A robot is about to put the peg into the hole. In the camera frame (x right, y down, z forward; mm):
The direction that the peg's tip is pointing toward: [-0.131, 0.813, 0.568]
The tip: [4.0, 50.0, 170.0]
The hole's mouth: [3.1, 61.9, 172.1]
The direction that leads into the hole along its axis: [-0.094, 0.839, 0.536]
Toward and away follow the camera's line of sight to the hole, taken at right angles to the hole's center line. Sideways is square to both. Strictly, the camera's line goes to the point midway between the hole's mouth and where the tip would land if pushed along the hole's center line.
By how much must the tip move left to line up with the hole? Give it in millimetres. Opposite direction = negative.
-1
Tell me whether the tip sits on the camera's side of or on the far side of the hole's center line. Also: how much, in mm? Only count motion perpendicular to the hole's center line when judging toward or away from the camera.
5 mm to the far side
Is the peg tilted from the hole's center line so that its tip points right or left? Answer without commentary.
left
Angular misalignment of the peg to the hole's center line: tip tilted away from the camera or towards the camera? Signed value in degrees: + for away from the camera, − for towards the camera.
2
